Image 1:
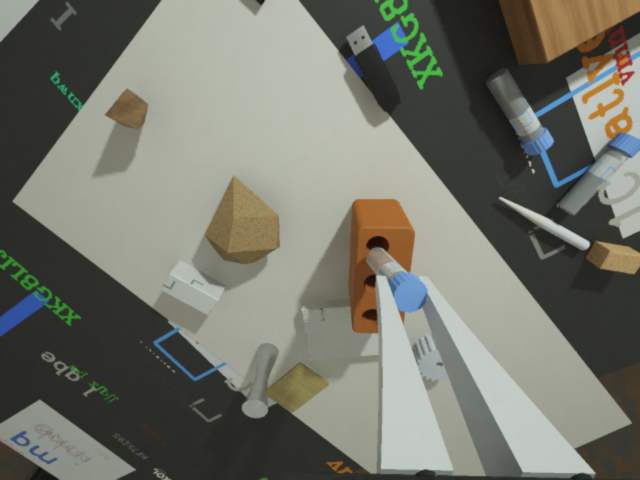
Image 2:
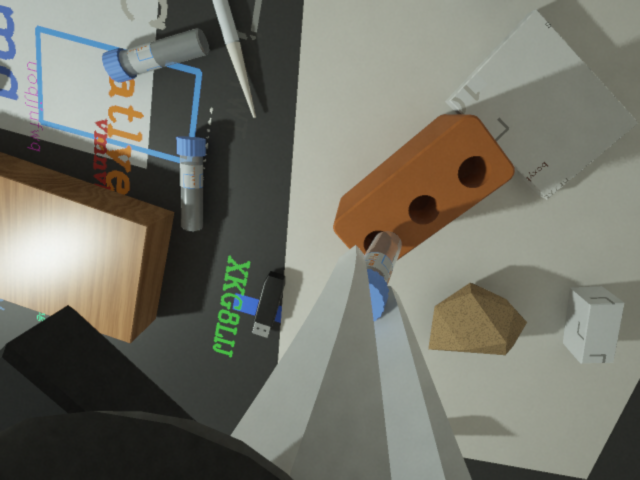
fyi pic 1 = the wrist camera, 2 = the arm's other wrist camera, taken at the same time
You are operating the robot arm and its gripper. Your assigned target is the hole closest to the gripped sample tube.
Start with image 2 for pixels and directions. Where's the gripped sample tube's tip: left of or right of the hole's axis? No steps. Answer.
Right
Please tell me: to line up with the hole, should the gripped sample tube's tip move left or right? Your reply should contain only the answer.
Left
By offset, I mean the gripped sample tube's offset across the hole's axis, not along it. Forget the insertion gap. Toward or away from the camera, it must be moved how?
Away from the camera
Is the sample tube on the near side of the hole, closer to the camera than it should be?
Yes
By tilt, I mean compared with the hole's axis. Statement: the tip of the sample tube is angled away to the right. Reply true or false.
true
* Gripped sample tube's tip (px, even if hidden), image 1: (376, 257)
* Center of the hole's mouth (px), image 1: (377, 246)
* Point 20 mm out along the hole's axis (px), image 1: (381, 261)
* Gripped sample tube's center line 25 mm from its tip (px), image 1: (388, 271)
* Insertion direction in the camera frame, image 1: [0.03, -0.42, 0.91]
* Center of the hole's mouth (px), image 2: (378, 244)
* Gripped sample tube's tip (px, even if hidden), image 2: (387, 243)
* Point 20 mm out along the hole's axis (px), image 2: (379, 259)
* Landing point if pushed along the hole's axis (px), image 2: (387, 239)
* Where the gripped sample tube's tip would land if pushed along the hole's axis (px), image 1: (375, 253)
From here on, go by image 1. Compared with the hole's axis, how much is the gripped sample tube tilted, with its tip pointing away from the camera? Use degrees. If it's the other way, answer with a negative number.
7
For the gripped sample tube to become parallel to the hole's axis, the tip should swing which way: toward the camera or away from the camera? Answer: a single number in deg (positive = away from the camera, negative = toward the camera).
-7
